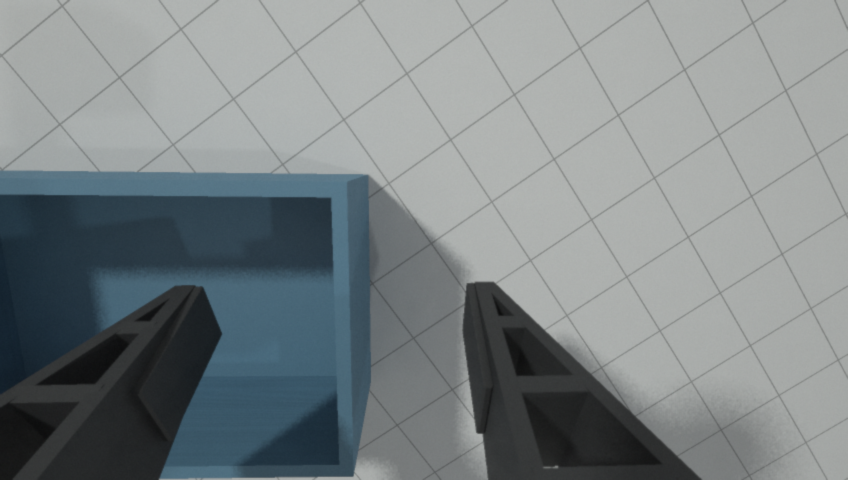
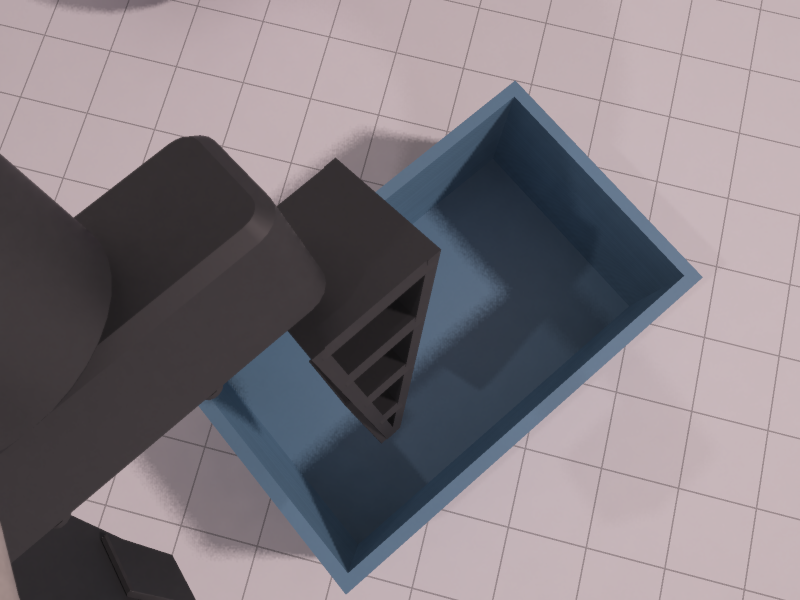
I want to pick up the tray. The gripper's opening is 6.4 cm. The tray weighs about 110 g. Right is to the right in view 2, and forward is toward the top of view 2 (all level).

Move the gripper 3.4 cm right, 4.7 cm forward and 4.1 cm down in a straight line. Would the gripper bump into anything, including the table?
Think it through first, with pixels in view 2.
Path of the gripper's tip: [277, 499] to [399, 348]
Height above the table: 5.7 cm to 1.6 cm
After 3.9 cm, a finger hits the tray at [283, 497].
Answer: Yes.
